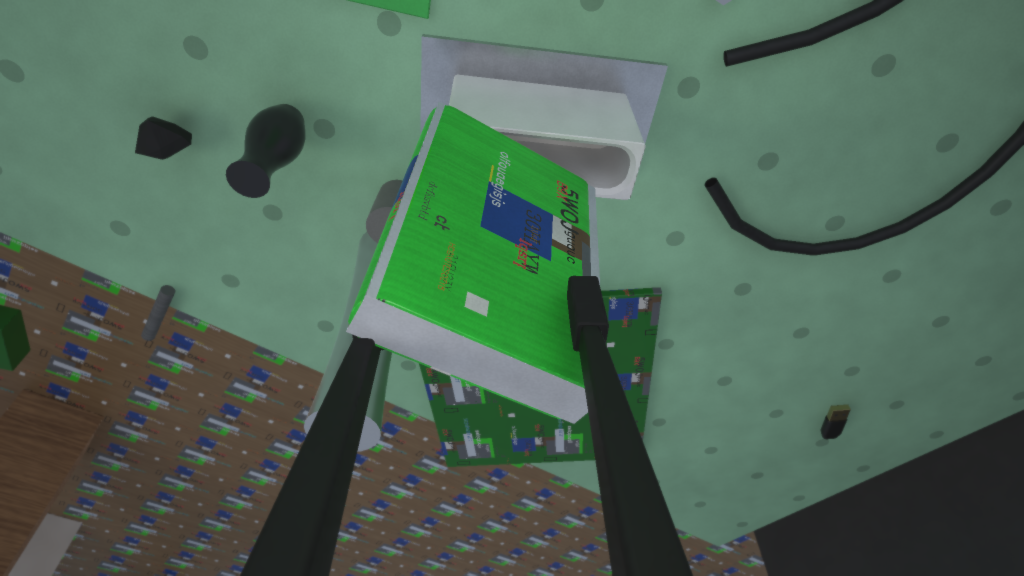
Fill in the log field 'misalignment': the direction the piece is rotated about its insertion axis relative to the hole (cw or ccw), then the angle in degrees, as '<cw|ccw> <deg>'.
cw 23
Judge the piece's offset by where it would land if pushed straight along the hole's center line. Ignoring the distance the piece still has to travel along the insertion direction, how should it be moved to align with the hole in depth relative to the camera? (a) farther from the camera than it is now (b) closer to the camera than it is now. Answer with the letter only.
a
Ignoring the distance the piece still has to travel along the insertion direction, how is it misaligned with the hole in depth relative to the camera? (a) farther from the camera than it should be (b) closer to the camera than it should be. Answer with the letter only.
b
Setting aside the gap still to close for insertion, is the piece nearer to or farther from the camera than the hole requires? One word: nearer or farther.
nearer
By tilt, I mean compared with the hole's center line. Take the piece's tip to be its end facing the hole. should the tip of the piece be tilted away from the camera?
yes
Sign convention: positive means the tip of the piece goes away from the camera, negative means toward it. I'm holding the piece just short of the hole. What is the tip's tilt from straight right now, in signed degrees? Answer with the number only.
-2
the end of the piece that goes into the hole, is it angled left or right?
right
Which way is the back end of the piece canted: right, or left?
It's canted left.
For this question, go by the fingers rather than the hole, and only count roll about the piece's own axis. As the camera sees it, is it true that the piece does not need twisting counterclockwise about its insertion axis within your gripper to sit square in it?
No
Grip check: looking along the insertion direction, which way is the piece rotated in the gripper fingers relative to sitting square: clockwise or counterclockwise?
Clockwise
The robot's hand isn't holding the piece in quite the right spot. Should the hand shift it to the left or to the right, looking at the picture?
It should shift it to the right.
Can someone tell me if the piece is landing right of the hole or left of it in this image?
It's landing left of it.
